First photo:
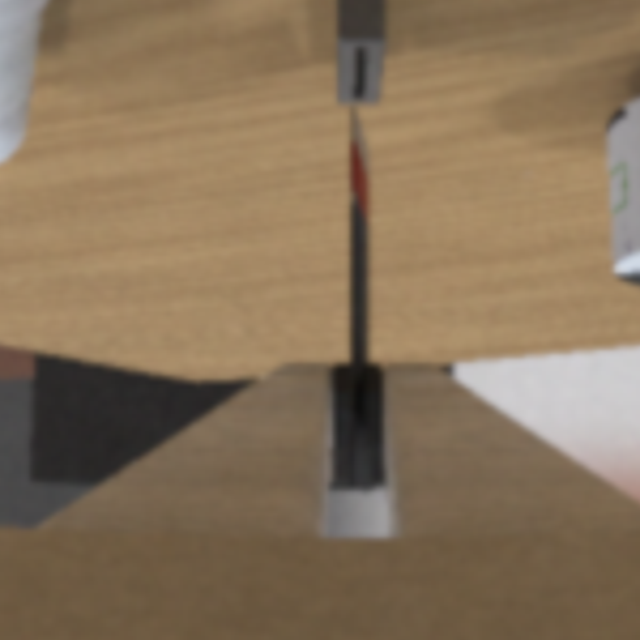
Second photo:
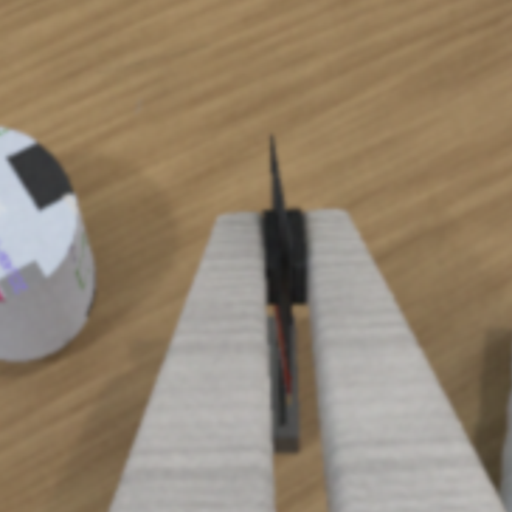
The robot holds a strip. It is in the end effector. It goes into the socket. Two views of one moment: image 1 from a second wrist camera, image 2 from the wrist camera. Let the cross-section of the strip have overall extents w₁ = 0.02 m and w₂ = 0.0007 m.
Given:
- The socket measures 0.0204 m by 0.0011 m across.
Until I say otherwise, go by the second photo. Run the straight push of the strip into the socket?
Not yet. Turn the strip 6° clockwise, as seen from its back end. Then guide it straight in.

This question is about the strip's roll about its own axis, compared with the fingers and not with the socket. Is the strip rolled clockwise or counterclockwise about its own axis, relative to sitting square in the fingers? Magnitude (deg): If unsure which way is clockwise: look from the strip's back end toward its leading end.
counterclockwise, 5°
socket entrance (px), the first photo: [360, 75]
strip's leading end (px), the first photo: [360, 131]
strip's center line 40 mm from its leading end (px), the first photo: [360, 455]
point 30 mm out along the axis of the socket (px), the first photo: [360, 312]
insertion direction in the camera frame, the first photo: [0.00, -0.95, 0.32]
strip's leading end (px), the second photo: [281, 353]
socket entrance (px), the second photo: [281, 373]
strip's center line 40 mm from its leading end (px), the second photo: [281, 207]
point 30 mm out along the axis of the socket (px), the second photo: [281, 279]
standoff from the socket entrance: 7.3 mm
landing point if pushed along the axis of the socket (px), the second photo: [281, 373]
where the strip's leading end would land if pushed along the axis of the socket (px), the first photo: [360, 75]
